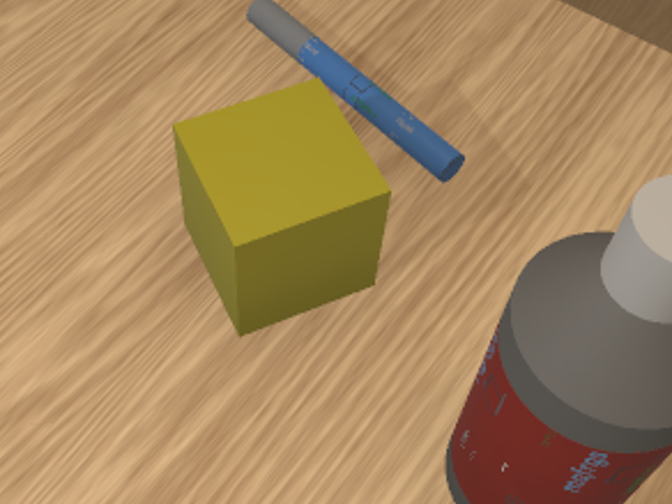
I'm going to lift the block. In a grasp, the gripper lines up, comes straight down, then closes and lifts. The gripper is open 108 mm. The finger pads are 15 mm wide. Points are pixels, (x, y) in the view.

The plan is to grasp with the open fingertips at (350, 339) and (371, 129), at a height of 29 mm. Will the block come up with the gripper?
No
